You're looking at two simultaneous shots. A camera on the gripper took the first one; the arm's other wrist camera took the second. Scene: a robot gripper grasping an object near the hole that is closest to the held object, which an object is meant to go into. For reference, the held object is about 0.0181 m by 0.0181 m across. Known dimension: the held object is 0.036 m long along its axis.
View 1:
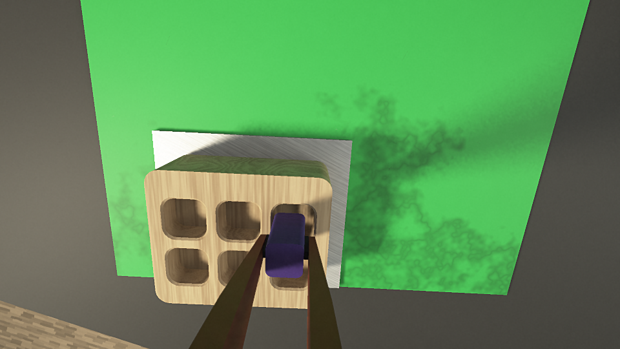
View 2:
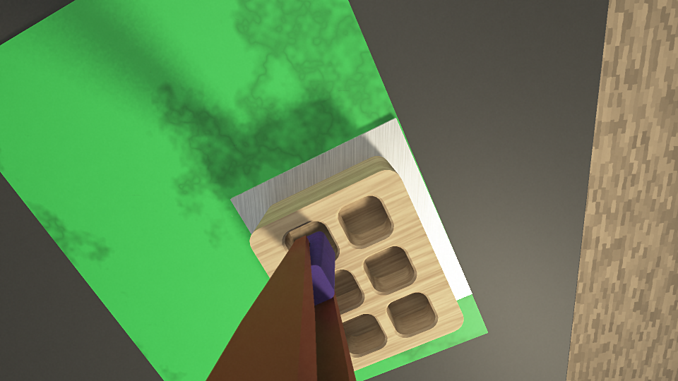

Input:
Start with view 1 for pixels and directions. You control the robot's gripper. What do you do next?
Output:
It's lined up and straight, so guide it straight in.
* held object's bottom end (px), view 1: (289, 227)
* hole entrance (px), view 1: (293, 224)
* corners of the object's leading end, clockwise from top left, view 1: (274, 212), (305, 213), (304, 241), (273, 240)
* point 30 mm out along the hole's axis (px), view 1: (290, 250)
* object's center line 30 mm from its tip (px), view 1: (285, 254)
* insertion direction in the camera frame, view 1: [0.00, -0.27, 0.96]
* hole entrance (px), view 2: (311, 246)
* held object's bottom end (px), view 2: (314, 250)
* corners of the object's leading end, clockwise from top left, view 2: (292, 243), (322, 229), (337, 257), (307, 270)
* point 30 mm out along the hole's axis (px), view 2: (305, 275)
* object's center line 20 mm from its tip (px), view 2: (312, 268)
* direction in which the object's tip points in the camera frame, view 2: [0.00, -0.27, 0.96]
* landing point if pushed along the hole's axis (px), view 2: (315, 249)
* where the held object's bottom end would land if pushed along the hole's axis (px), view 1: (289, 226)
